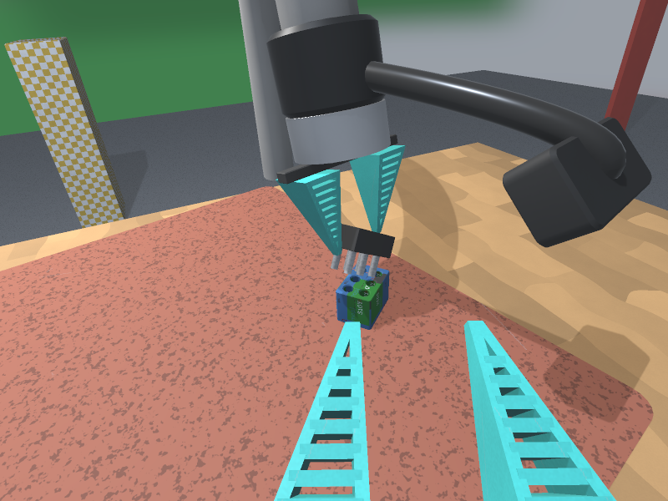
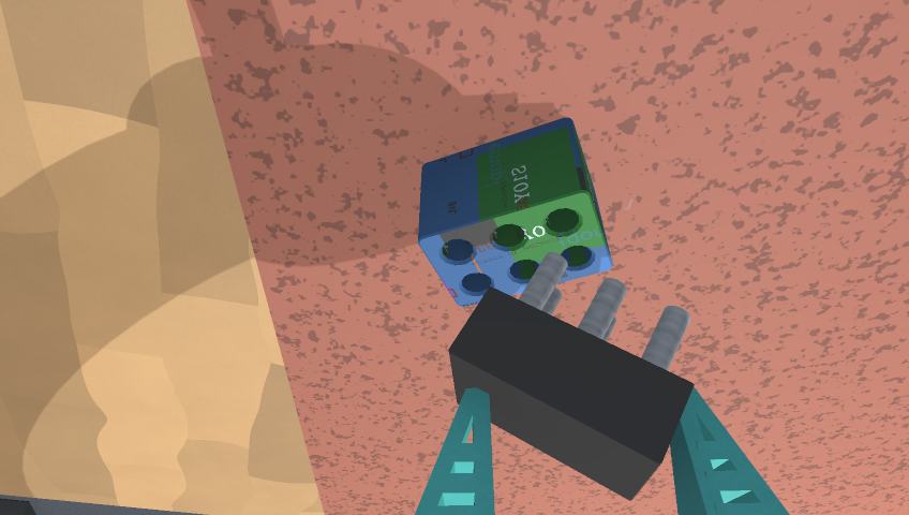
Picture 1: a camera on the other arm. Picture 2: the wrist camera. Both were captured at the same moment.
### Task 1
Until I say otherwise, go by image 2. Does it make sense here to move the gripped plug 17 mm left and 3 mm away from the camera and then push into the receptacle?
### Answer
Not yet. Tilt the gripped plug's tail end 33 deg right and 3 deg towards the camera, pivoting on its leading end. Roll it 21 deg counterclockwise, as seen from its tail end. Then make that move, and slide it straight in.
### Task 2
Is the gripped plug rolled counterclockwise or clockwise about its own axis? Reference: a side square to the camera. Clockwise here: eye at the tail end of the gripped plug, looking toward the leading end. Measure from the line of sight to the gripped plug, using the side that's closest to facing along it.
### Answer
Counterclockwise
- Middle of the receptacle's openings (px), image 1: (363, 280)
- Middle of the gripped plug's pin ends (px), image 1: (352, 272)
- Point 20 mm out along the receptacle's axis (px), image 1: (363, 257)
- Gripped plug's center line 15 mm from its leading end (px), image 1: (358, 250)
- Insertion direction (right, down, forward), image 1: [0.04, 0.86, 0.51]
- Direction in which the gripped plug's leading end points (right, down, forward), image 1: [-0.24, 0.97, 0.03]
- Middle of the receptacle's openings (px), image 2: (517, 255)
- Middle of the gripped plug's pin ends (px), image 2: (610, 302)
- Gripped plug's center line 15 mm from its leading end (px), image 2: (577, 364)
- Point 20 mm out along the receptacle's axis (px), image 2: (524, 327)
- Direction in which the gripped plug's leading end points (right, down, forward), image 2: [0.52, -0.73, 0.45]
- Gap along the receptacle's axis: 19 mm
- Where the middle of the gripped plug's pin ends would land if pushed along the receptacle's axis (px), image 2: (594, 234)
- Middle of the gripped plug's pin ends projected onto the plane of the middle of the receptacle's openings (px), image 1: (353, 295)
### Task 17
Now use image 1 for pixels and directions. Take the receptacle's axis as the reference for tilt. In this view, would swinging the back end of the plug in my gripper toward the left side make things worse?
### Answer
No
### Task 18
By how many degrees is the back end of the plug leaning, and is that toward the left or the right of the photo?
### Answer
15°, toward the right.
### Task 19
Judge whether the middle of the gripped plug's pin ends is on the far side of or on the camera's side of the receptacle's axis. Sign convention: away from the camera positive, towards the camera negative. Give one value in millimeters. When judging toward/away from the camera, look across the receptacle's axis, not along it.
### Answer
-16
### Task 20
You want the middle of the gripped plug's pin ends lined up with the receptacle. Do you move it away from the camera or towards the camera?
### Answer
Away
